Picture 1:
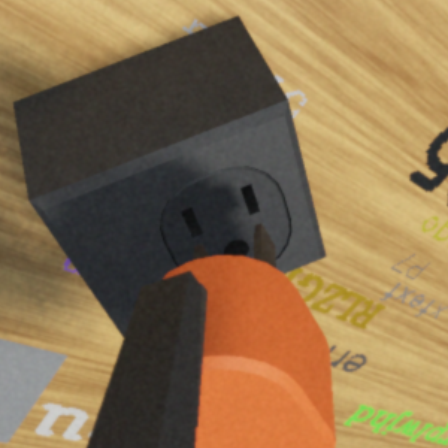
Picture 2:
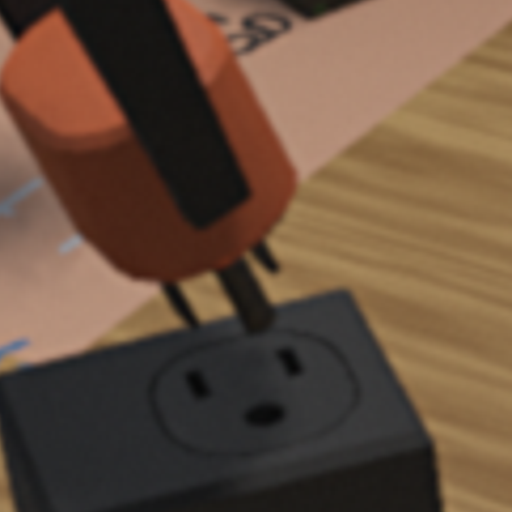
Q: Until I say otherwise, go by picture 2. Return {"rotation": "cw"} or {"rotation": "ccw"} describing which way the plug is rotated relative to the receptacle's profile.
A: {"rotation": "ccw"}

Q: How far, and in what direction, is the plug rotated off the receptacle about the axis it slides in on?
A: 10 degrees counterclockwise

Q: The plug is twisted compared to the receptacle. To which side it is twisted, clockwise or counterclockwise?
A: Counterclockwise

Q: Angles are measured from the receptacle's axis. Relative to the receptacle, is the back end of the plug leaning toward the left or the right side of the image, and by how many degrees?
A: Toward the left side, 17 degrees

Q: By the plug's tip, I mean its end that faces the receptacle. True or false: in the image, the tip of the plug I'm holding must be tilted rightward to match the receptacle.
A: False

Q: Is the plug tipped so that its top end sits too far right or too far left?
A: left

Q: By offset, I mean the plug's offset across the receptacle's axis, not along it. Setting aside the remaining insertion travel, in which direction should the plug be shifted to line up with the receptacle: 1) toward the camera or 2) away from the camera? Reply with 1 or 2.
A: 1

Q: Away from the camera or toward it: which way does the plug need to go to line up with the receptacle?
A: toward

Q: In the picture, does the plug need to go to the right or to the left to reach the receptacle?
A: It needs to go to the left.

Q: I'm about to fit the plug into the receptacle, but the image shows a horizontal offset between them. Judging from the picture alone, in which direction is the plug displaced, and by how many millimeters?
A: Right, 1 mm.

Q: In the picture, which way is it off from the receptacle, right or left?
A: right
